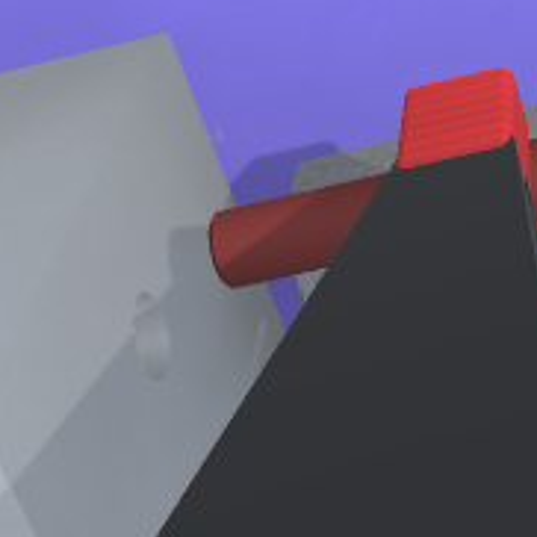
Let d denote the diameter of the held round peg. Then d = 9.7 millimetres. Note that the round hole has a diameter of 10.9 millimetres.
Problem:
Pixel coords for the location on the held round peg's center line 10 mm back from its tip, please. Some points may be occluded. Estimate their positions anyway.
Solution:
[299, 233]

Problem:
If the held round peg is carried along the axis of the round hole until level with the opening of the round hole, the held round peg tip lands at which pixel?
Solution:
[141, 269]

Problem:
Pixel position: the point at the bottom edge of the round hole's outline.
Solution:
[160, 380]

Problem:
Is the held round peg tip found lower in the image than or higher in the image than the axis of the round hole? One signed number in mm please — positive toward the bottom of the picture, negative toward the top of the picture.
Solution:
-8.3

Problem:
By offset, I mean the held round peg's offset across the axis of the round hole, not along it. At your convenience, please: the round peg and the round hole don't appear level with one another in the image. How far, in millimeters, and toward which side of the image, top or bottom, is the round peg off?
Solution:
Toward the top, 8.3 mm

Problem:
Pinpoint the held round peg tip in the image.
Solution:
[221, 250]

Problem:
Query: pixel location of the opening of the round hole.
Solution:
[152, 336]

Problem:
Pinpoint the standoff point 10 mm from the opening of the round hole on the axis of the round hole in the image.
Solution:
[229, 319]

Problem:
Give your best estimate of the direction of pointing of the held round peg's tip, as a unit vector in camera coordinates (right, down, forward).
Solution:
[-0.97, 0.23, 0.09]

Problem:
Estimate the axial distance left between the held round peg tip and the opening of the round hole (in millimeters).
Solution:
10.5 mm
